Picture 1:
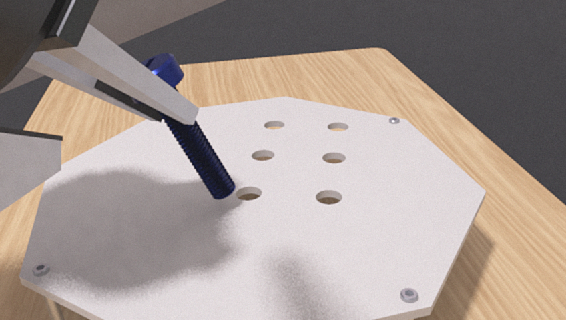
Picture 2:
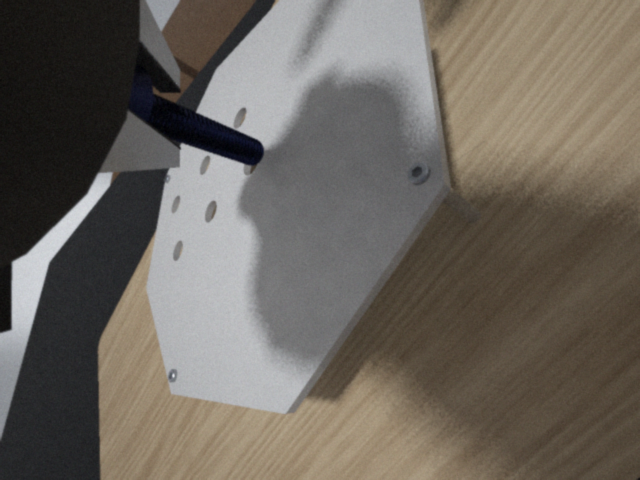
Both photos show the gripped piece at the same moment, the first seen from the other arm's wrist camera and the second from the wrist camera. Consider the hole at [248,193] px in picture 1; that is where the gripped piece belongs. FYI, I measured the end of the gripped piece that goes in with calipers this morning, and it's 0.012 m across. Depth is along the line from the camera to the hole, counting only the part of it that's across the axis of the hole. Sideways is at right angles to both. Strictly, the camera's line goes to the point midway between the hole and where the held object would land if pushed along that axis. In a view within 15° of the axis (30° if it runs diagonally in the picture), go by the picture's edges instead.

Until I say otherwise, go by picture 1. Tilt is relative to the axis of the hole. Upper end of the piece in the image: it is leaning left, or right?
left
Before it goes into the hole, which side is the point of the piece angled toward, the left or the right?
It's angled toward the right.
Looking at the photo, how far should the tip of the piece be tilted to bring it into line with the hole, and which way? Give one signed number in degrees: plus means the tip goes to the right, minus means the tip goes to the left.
-22°
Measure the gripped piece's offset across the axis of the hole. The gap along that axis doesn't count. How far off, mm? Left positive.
11.0 mm
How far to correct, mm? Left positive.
-11.0 mm
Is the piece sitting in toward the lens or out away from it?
in
